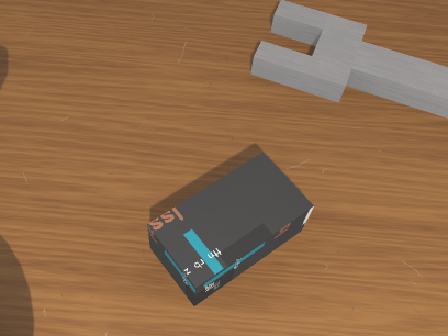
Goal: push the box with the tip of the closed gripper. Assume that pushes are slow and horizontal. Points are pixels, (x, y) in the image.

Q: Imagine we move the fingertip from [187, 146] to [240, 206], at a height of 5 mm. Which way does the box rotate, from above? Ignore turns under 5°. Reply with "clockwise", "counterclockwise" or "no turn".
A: clockwise
